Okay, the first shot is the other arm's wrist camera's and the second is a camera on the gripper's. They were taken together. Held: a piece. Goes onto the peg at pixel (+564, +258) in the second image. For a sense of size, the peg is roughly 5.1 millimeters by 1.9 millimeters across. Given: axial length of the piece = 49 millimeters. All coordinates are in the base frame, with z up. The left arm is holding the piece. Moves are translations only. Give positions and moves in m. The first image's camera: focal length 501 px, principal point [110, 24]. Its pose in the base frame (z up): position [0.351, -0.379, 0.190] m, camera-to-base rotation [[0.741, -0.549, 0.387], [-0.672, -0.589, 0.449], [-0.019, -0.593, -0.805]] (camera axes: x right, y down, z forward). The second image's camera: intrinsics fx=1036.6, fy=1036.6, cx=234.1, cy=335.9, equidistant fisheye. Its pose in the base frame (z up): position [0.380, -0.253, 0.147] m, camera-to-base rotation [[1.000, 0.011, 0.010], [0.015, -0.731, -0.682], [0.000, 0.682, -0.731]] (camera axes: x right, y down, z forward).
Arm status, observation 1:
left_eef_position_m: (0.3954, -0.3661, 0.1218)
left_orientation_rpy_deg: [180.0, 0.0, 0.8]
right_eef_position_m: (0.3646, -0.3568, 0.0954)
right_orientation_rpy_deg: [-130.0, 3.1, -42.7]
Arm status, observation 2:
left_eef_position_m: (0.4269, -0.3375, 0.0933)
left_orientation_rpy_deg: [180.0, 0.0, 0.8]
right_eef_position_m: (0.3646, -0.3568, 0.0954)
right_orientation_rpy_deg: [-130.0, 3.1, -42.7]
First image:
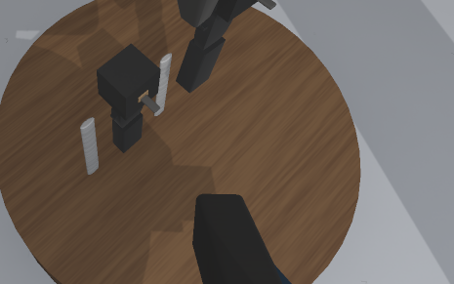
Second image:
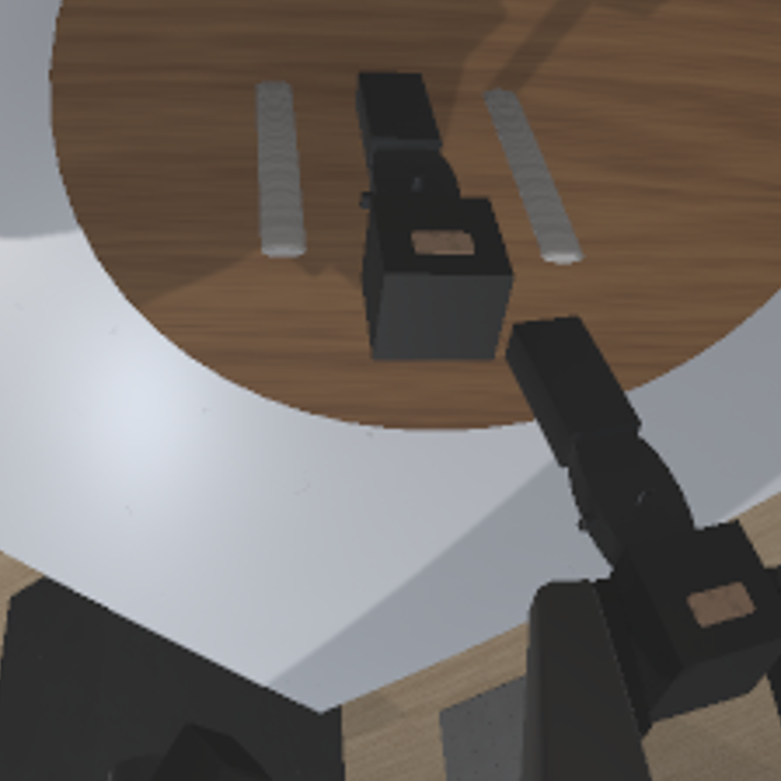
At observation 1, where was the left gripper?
(0.3954, -0.3661, 0.1218)

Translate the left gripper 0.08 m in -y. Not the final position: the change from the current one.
(0.0000, -0.0800, 0.0000)

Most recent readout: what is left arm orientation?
[180.0, 0.0, 0.8]
